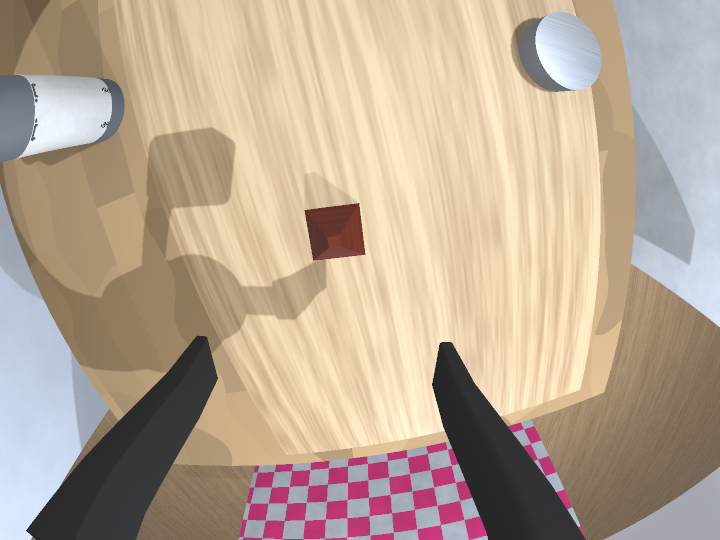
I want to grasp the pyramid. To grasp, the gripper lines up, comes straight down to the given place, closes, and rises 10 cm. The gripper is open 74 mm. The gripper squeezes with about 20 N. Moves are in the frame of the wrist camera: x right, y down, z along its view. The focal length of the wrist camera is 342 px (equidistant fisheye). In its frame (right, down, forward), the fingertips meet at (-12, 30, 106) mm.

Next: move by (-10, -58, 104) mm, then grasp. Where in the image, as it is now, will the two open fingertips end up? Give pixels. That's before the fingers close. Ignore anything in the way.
(265, 226) and (383, 227)

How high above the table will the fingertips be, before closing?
11 mm

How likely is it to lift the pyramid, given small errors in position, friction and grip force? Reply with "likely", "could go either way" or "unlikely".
unlikely

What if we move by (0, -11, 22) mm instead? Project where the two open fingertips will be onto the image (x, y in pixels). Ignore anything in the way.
(233, 317) and (424, 320)

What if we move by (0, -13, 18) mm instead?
(229, 314) and (426, 318)

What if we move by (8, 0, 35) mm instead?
(261, 340) and (435, 342)

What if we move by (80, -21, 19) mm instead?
(442, 293) and (597, 292)

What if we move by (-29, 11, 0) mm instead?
(147, 381) and (345, 399)

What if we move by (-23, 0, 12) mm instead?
(172, 347) and (363, 357)

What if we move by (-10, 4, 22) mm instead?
(213, 352) and (398, 359)

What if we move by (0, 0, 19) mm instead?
(232, 347) and (424, 351)
